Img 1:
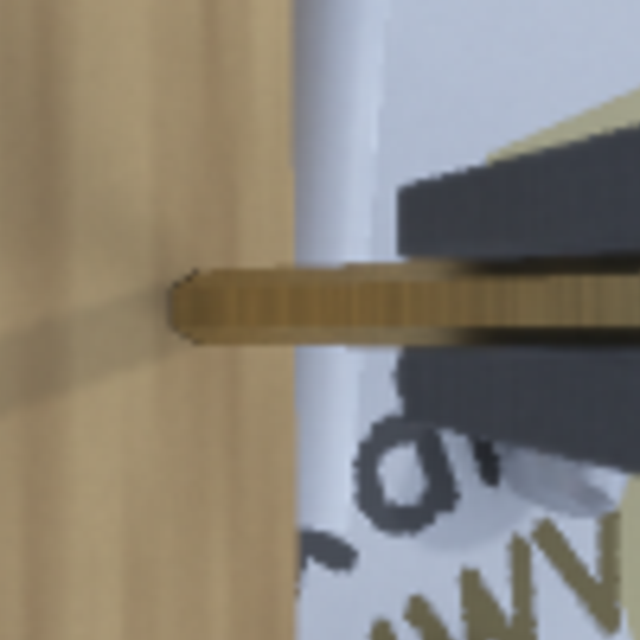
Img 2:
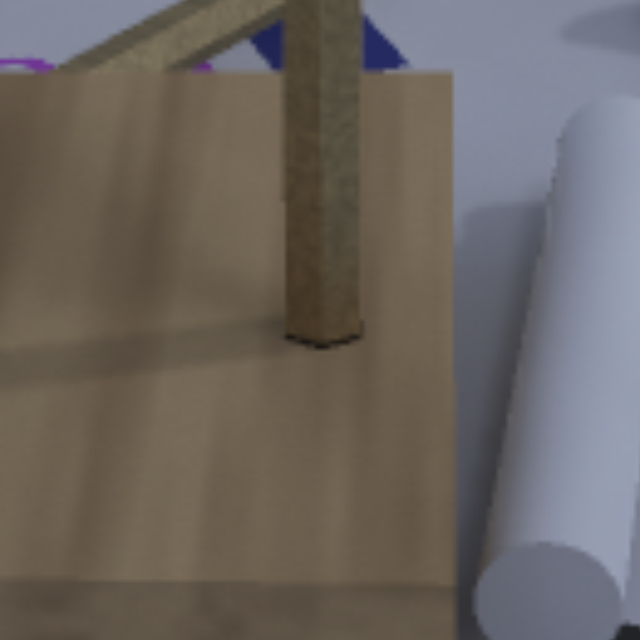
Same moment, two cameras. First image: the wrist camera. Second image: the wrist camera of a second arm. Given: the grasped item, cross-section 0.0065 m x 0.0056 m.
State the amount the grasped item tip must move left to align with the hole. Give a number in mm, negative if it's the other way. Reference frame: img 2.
0.0
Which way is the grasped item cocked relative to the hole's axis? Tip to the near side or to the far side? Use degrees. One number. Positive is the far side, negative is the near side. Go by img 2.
0
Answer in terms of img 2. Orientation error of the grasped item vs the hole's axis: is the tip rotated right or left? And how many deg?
0°
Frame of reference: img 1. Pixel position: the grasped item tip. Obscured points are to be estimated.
(199, 308)
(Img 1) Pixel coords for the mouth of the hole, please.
(198, 307)
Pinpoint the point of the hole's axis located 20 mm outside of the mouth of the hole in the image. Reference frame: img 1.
(326, 306)
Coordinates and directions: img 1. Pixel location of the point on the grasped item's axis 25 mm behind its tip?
(364, 305)
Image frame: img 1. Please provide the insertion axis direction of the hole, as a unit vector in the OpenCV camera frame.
[-0.63, 0.00, 0.77]
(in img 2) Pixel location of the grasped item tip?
(323, 327)
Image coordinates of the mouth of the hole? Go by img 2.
(322, 329)
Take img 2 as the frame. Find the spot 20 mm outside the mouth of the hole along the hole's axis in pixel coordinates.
(322, 91)
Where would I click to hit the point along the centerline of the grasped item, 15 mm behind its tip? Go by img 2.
(322, 150)
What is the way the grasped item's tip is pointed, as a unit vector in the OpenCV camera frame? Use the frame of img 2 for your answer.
[0.05, 0.87, 0.50]
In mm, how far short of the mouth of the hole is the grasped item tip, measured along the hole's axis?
0.2 mm
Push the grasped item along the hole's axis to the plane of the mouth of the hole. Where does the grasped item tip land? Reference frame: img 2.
(323, 329)
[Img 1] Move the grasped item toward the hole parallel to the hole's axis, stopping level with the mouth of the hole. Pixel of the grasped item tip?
(198, 308)
